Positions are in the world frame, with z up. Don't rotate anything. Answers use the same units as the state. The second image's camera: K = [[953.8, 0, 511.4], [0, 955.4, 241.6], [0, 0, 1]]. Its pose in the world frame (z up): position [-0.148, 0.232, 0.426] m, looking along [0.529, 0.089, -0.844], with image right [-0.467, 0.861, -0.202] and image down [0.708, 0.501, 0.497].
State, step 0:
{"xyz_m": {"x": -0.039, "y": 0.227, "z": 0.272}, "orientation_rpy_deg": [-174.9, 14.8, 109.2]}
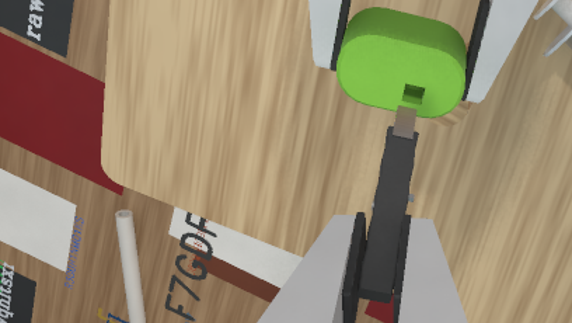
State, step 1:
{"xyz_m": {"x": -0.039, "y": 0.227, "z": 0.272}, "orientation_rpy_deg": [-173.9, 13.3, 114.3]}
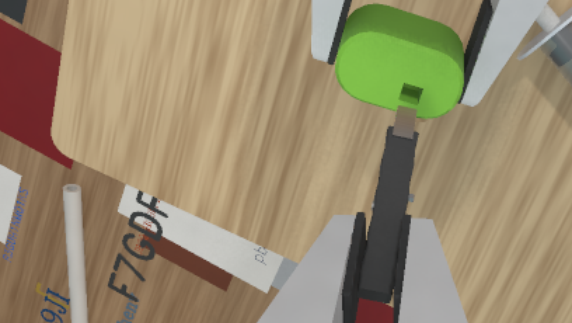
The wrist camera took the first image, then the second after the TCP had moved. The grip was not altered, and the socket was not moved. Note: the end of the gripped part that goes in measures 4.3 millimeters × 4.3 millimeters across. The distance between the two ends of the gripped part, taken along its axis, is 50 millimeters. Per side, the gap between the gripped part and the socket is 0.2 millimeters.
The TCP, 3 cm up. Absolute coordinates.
{"x": -0.039, "y": 0.227, "z": 0.302}
